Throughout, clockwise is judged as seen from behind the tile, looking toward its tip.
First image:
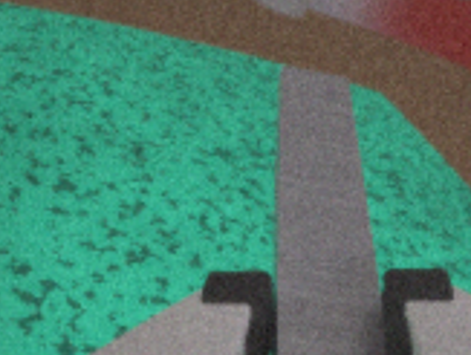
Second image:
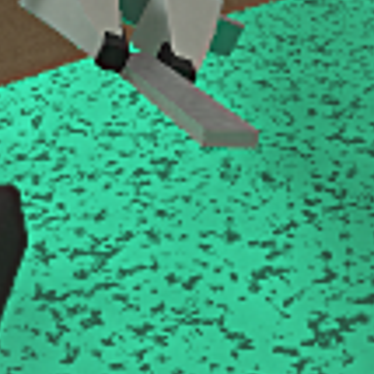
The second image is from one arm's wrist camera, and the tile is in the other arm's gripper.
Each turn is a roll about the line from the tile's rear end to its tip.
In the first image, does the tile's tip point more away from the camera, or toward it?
away

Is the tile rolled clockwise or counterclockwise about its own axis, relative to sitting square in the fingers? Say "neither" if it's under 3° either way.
clockwise
